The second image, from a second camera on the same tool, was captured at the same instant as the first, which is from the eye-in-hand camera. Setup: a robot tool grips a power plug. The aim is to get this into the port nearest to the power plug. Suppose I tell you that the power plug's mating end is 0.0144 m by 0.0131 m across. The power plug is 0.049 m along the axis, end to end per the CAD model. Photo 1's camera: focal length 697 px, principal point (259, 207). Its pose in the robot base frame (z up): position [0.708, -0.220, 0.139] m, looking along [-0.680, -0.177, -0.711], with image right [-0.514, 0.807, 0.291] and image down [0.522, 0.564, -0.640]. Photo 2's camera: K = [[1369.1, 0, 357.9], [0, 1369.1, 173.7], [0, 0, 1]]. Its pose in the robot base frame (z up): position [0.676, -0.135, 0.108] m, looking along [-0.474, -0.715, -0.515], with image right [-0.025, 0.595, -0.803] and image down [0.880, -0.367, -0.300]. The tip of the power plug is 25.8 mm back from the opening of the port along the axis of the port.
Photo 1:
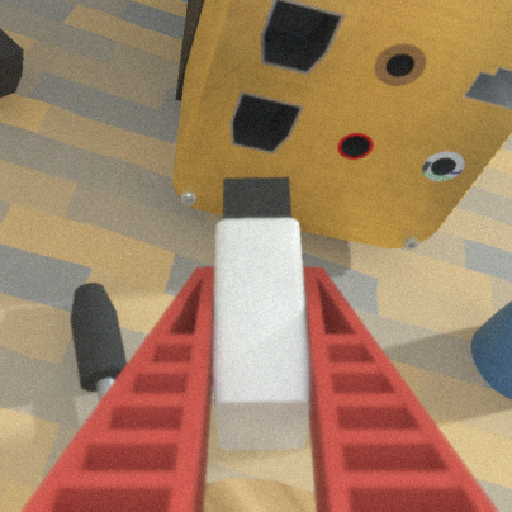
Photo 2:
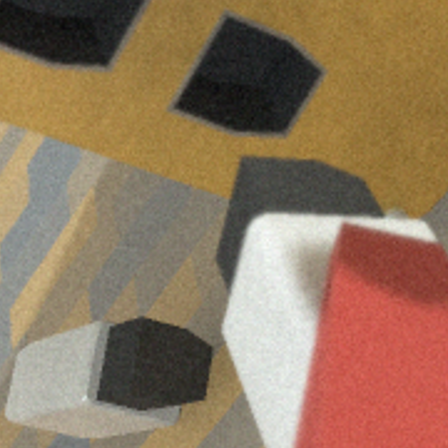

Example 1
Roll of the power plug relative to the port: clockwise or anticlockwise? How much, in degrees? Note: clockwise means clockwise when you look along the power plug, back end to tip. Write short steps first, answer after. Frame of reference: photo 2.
Across its tip, its midline runs from (227, 206) to (352, 212)
Matched to the port, that would run from (234, 190) to (345, 228)
So it's rolled about 17° anticlockwise
So: anticlockwise, 17 degrees
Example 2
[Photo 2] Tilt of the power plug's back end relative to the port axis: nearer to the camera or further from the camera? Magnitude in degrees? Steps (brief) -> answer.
Tip at (291, 209)
10 mm back along its center line: (317, 263)
If it were straight, that would be at (316, 265)
The difference has a component of 1.0 px nearer to the camera
At about 7.41 px/mm, that's 1.0 / 7.41 = 0.1 mm
Its back end leans asin(0.1 / 10) = 1° that way, so its tip points further from the camera
So: nearer, 1 degree
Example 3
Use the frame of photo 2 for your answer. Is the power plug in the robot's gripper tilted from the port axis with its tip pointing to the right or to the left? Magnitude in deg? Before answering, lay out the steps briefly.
Tip at (291, 209)
10 mm back along its center line: (317, 263)
If it were straight, that would be at (316, 265)
The difference has a component of 2.0 px to the right
At about 9.82 px/mm, that's 2.0 / 9.82 = 0.2 mm
Its back end leans asin(0.2 / 10) = 1° that way, so its tip points to the left
So: left, 1 degree
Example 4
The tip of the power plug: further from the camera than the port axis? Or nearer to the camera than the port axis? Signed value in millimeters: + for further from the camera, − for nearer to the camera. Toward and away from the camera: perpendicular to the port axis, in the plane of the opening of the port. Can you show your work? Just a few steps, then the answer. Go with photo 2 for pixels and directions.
Photo 2: tip at (291, 209), port at (252, 83)
Photo 1: tip at (256, 200), port at (262, 124)
Let g be the gap along the axis, d the offset away from photo 2's camera, and s the offset to the right in photo 2
s ≈ -2.2 mm
In photo 2 it looks 14.0 mm out along the axis: 0.54 g + 0.84 d + 0.01 s = 14.0
In photo 1 it looks -1.3 mm across the axis (right is positive): -0.83 d + 0.56 s = -1.3
Solving: g = 25.8 mm, d = 0.1 mm
So: 0.1
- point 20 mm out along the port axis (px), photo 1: (262, 186)
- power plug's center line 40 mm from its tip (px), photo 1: (260, 376)
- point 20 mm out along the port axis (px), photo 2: (295, 172)
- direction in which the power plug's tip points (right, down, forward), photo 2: [-0.31, -0.53, 0.79]
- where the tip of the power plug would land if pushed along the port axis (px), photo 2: (236, 91)
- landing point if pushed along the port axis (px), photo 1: (256, 119)
